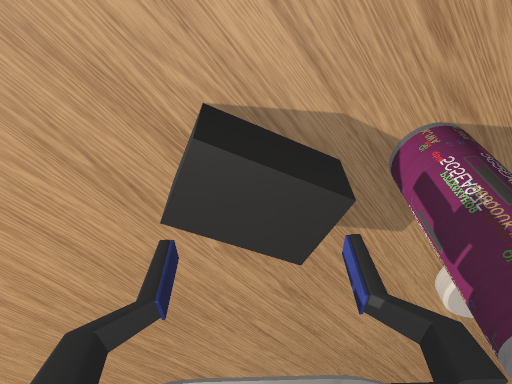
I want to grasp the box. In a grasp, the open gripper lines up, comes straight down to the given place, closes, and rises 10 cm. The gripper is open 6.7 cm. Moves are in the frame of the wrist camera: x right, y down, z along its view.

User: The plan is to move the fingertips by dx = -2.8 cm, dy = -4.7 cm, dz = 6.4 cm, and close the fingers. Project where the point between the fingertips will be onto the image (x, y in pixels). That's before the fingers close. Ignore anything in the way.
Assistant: (212, 149)

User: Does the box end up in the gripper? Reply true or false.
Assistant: false
